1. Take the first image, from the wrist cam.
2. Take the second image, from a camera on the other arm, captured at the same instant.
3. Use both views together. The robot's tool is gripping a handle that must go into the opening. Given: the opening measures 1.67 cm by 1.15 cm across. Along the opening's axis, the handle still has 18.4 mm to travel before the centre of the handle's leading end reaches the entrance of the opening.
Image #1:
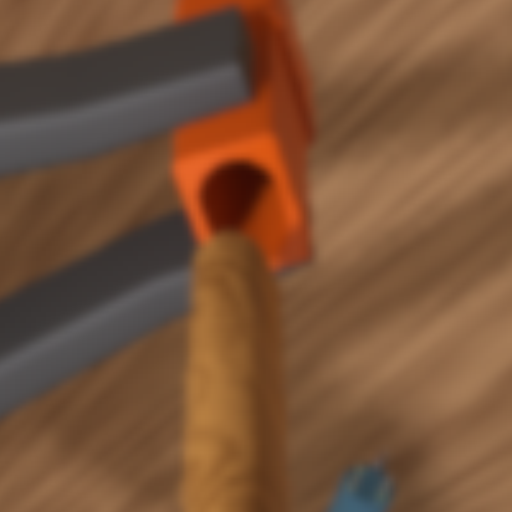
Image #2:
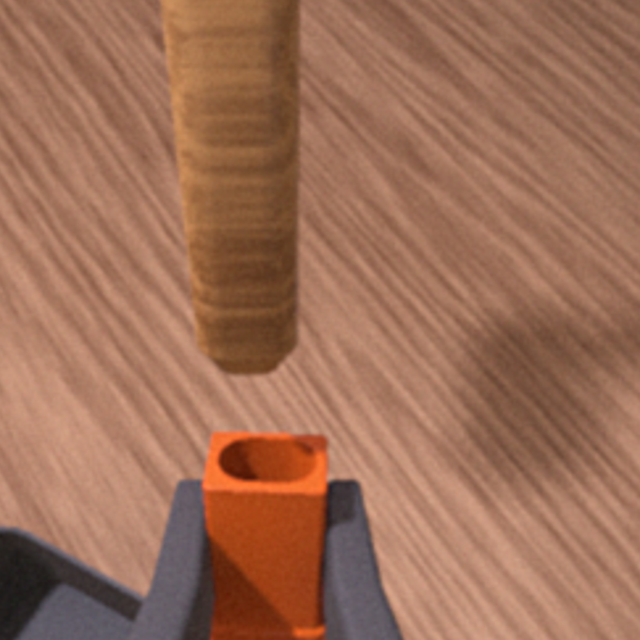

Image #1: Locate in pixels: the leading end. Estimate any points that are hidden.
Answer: [238, 268]

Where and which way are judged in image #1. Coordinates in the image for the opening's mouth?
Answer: [244, 213]

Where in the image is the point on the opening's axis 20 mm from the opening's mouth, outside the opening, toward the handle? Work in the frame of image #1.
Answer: [243, 290]

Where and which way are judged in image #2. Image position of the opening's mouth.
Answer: [267, 459]

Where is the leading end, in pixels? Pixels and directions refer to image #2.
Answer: [248, 364]

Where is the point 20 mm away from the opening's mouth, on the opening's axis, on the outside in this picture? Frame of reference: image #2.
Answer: [265, 355]

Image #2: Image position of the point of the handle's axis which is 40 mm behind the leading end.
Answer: [233, 55]

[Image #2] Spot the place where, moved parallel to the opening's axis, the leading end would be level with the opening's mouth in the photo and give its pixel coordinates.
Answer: [252, 459]

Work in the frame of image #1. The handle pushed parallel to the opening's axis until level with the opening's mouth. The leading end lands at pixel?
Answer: [238, 197]

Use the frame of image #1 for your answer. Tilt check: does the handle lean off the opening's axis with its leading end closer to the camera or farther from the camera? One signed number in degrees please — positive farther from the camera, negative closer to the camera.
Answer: 1

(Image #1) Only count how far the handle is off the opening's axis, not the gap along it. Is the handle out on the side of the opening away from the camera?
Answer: No

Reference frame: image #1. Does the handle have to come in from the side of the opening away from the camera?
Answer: No

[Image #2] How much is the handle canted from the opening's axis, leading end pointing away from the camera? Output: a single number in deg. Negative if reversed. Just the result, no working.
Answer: 0

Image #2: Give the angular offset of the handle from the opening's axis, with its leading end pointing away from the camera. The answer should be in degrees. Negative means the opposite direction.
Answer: 0
